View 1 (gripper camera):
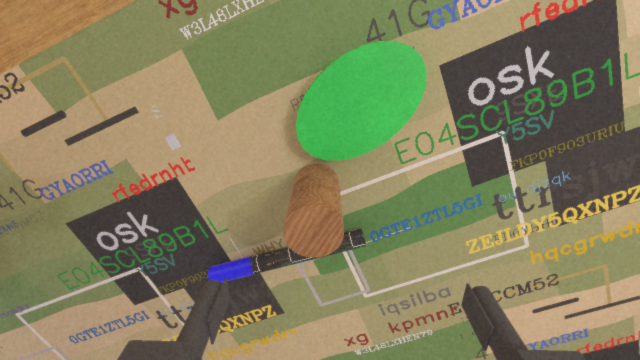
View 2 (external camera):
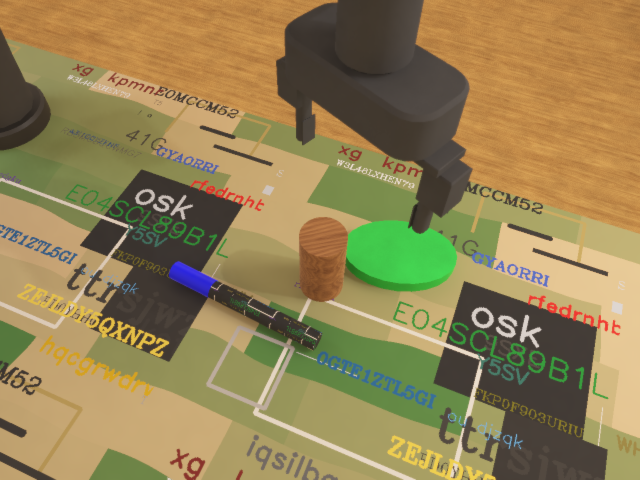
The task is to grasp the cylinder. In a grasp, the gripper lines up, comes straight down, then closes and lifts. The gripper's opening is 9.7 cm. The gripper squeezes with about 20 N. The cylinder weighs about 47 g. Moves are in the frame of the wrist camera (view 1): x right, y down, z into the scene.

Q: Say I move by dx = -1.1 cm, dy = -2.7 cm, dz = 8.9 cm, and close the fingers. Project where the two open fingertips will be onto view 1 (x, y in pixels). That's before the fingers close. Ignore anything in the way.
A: (249, 206) and (391, 209)

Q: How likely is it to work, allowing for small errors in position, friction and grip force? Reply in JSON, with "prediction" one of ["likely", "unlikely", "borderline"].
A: {"prediction": "likely"}
